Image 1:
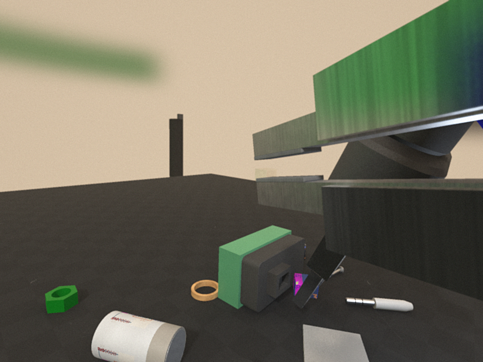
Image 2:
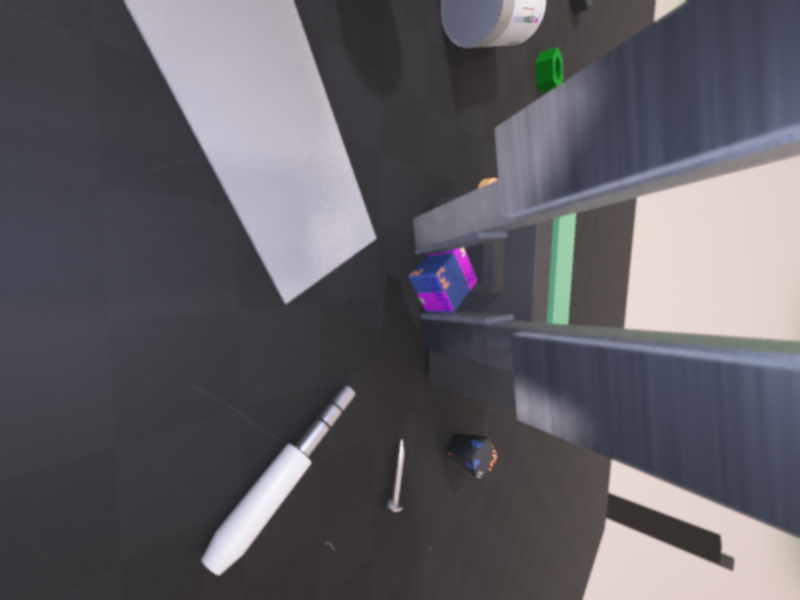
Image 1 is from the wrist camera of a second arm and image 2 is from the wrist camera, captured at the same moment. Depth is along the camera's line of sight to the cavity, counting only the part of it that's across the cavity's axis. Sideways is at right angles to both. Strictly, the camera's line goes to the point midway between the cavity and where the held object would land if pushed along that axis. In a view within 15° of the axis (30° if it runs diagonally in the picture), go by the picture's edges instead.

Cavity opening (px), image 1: [283, 281]
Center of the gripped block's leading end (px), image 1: [293, 284]
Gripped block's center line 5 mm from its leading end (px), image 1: [298, 284]
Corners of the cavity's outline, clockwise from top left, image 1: [279, 278], [288, 271], [288, 284], [278, 291]
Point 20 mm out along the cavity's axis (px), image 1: [301, 288]
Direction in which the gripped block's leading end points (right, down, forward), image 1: [-0.99, -0.06, 0.13]
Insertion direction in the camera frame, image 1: [-0.76, -0.13, 0.63]
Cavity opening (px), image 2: [467, 259]
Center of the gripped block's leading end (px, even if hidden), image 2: [456, 263]
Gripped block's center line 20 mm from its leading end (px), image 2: [433, 291]
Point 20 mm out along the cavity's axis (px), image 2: [443, 259]
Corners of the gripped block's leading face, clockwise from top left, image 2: [437, 248], [462, 244], [476, 278], [451, 280]
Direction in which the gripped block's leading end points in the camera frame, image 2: [0.54, -0.61, 0.58]
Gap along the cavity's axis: 11.0 mm
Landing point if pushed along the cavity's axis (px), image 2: [469, 263]
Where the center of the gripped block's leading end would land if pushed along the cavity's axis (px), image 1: [284, 280]
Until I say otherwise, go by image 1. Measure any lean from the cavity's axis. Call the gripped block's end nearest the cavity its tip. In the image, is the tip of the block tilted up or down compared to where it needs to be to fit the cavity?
down
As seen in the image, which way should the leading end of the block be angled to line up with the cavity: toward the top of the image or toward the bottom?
top
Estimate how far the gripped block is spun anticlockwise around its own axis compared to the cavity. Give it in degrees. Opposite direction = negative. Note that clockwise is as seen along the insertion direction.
8
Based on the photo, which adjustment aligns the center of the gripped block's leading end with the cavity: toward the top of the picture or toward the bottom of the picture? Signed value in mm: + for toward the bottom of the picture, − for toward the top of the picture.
1.4
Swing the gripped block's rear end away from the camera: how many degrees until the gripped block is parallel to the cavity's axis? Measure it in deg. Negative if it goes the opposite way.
-28
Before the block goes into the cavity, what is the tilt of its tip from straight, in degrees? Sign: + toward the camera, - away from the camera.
+28°
